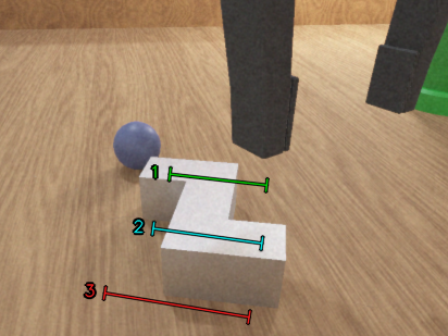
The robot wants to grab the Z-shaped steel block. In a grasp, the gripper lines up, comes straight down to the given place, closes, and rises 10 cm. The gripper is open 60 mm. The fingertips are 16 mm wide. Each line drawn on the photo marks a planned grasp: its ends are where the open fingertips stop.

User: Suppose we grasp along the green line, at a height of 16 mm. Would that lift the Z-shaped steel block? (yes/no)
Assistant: no
